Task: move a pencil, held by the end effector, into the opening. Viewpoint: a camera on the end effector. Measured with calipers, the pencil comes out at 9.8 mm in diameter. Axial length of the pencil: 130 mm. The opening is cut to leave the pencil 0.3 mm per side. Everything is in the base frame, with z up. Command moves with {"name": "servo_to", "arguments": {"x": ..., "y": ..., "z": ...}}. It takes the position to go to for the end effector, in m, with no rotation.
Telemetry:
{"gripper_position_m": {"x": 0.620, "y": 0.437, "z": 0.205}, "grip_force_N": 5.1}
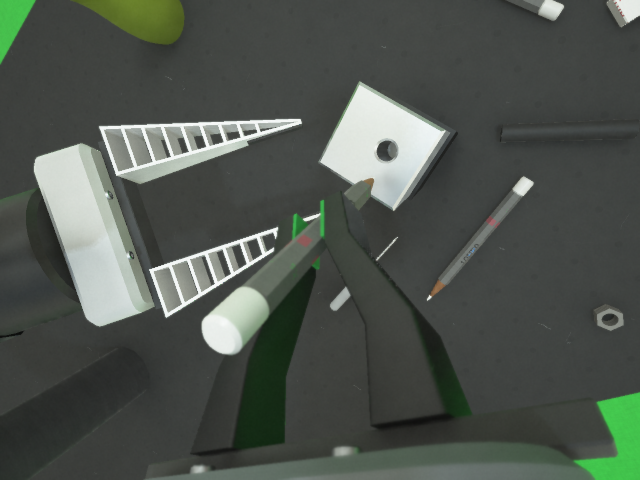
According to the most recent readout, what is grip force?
5.1 N
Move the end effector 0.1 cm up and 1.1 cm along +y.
{"name": "servo_to", "arguments": {"x": 0.620, "y": 0.448, "z": 0.206}}
